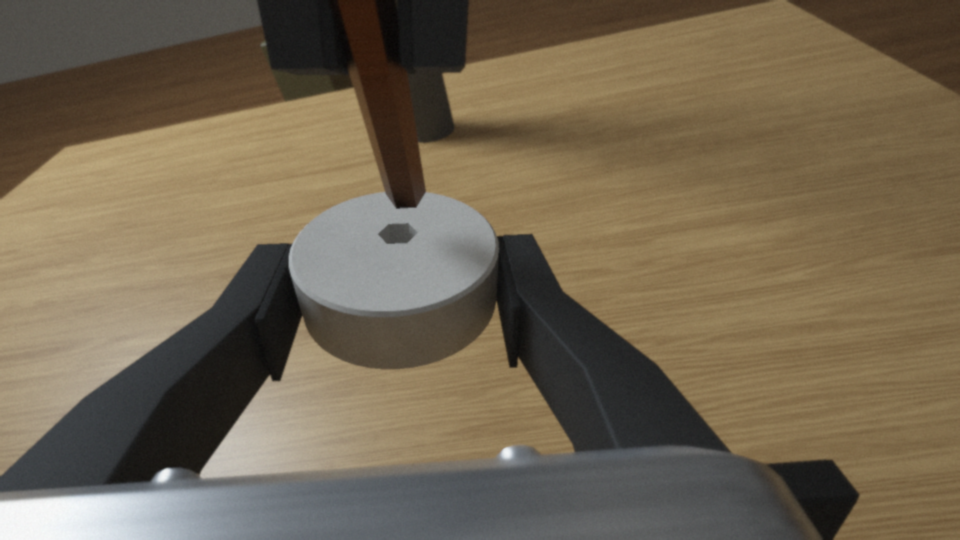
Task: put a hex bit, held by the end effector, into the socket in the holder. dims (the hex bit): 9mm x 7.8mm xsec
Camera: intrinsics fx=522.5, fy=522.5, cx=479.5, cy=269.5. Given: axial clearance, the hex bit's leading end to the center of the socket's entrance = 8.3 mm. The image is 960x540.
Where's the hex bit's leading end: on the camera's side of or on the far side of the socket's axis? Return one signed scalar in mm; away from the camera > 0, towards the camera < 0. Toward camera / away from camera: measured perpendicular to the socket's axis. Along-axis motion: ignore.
3.0
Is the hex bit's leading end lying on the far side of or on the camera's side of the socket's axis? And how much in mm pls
Far side, 3.0 mm
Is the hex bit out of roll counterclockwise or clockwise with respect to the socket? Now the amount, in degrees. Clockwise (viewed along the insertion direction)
0°
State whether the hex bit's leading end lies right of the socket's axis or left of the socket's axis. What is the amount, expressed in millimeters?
Right, 2.7 mm
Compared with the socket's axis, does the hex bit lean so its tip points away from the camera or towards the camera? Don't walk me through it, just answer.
Away
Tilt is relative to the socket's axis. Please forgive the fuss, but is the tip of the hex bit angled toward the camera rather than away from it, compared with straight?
No
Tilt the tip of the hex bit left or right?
Left
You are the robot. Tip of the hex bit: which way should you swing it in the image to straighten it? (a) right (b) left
b
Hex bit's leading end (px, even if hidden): (406, 194)
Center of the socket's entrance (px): (397, 233)
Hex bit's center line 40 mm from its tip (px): (375, 60)
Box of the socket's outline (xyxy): [378, 223, 416, 243]
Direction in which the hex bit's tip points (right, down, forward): [-0.01, 0.37, 0.93]
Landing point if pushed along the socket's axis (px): (408, 225)
